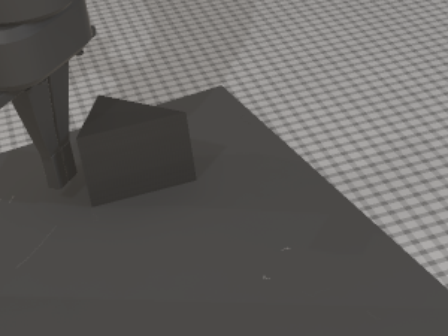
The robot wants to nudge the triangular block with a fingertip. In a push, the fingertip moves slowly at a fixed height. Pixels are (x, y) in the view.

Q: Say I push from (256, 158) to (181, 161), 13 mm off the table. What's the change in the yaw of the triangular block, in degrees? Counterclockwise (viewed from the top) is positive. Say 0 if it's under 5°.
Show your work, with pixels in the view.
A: In the view, it goes mostly left.
The center of mass is at (127, 149). Projected to the push's height, it's at (129, 163).
The push's line passes through the center of mass.
Pushing left, through the center of mass, slides it with almost no turn.
Answer: 0
